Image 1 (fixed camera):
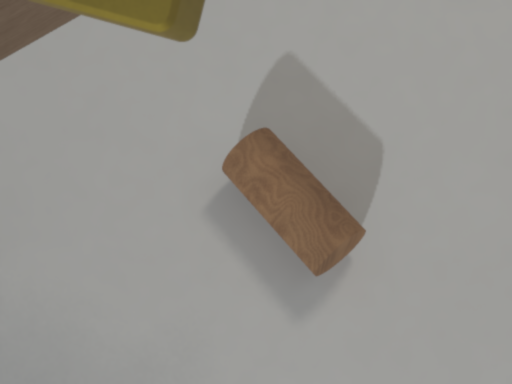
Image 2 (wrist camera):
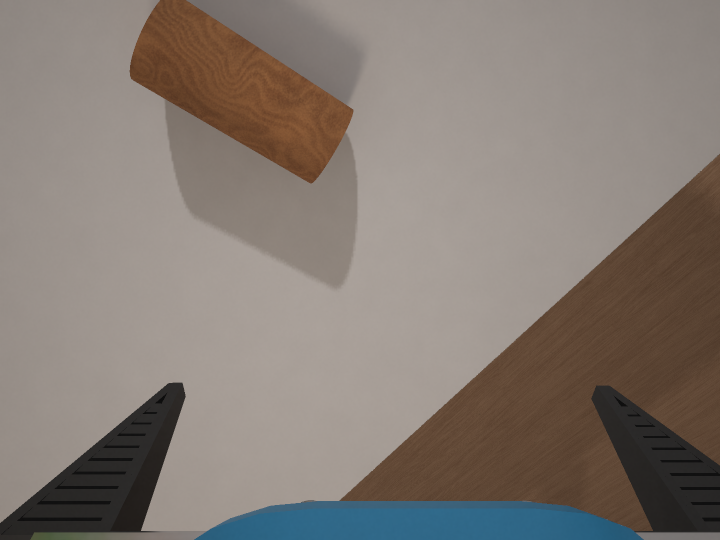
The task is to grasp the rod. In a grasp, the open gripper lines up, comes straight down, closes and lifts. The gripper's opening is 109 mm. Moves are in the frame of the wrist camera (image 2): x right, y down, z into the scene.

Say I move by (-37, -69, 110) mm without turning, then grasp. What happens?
The fingers miss it, and close on air.

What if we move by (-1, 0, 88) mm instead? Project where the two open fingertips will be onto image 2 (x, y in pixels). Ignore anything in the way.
(254, 340) and (497, 342)

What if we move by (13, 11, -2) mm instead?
(232, 435) and (646, 436)

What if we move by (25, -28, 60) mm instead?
(305, 278) and (584, 281)

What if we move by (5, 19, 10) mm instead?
(213, 447) and (592, 448)

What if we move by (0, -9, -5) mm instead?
(176, 357) and (603, 360)
